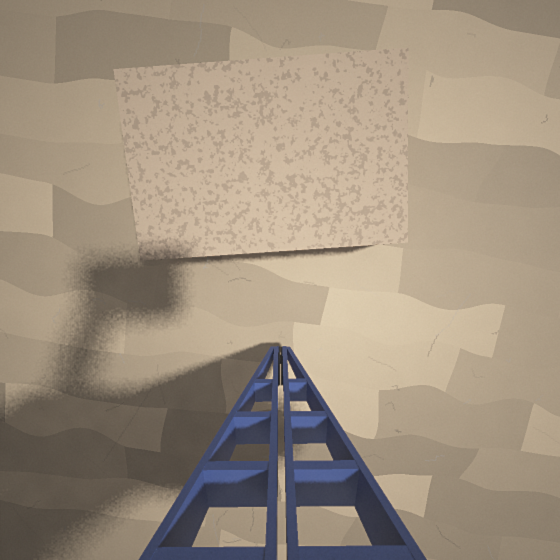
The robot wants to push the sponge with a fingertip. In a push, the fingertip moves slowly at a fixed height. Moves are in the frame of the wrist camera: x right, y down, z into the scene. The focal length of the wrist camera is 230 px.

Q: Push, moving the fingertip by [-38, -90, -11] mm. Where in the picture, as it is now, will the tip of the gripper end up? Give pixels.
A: [192, 149]

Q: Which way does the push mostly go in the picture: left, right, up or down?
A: up

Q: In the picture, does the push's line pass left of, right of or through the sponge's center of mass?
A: Left of it

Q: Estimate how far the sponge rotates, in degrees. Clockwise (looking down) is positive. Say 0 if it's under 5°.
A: 40

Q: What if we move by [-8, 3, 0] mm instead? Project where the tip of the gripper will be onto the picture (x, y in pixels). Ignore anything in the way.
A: [263, 356]

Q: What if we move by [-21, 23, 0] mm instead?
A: [236, 398]
